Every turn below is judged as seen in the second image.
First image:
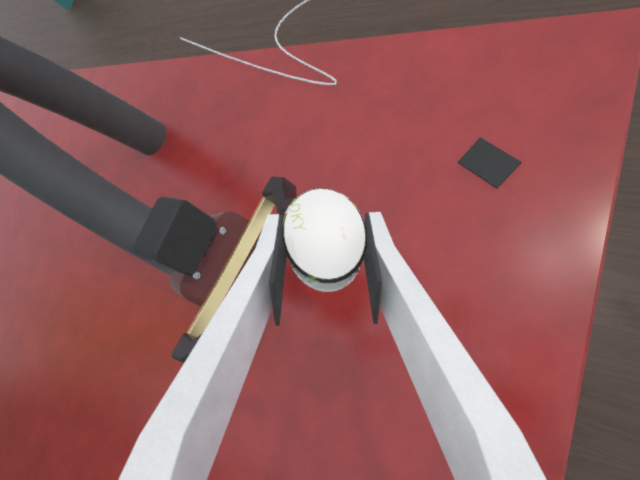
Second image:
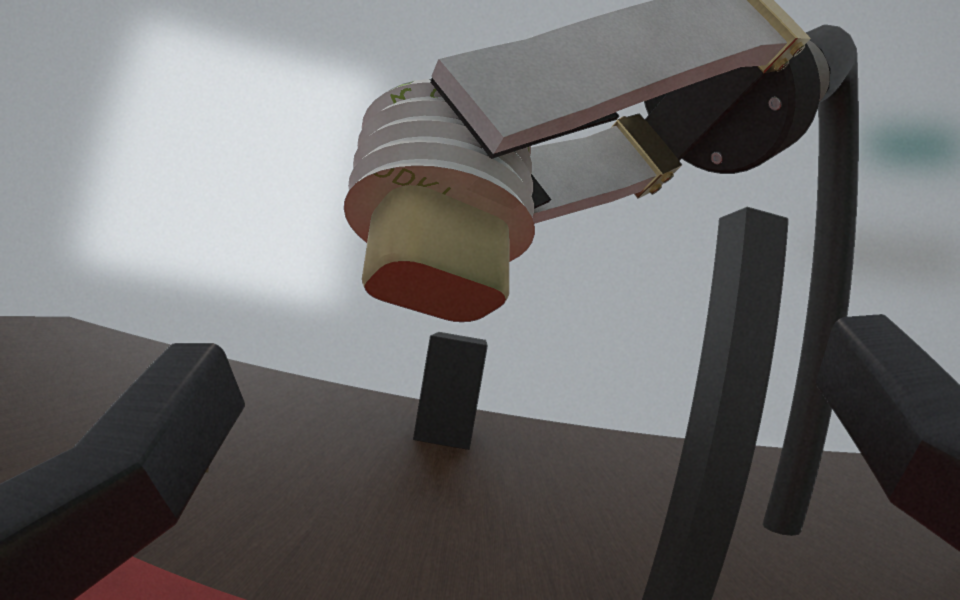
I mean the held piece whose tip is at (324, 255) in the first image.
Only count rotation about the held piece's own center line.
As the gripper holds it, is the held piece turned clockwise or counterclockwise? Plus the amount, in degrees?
Clockwise, 13°
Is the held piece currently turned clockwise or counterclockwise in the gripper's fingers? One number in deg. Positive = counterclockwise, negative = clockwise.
-13
